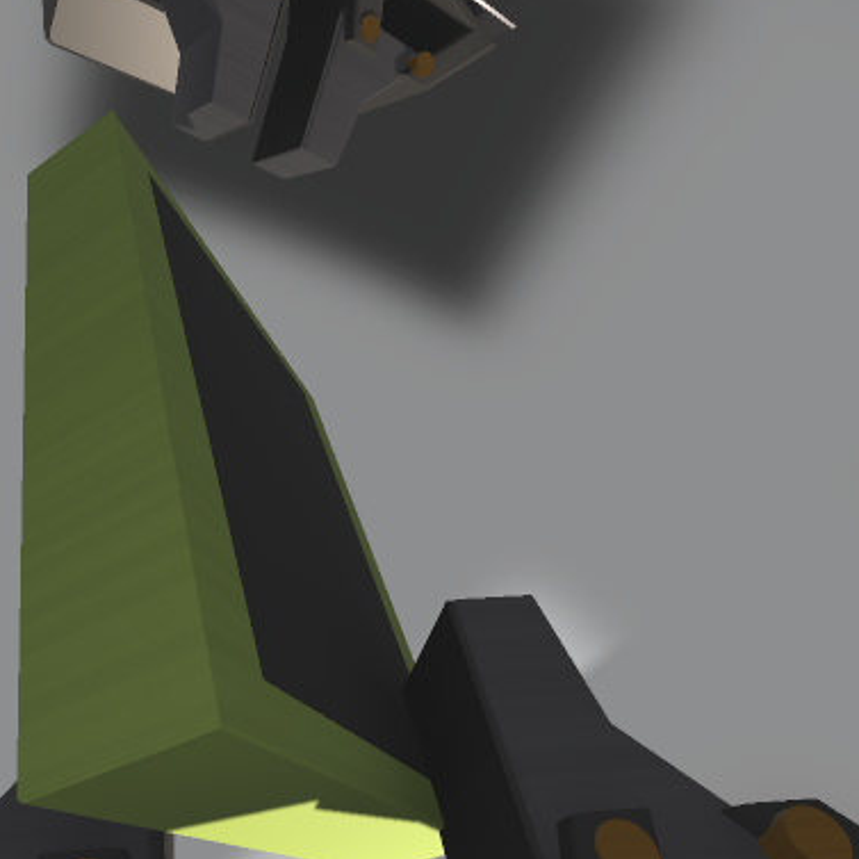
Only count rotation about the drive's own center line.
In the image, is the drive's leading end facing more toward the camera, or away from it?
away
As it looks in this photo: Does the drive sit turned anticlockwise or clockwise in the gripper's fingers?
anticlockwise
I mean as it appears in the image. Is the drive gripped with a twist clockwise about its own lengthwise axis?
no
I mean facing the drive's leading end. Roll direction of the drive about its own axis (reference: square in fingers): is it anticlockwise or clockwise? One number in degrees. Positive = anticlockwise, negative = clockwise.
-31.0
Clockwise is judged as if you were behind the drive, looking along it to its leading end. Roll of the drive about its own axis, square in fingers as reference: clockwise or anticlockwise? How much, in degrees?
anticlockwise, 31.0 degrees
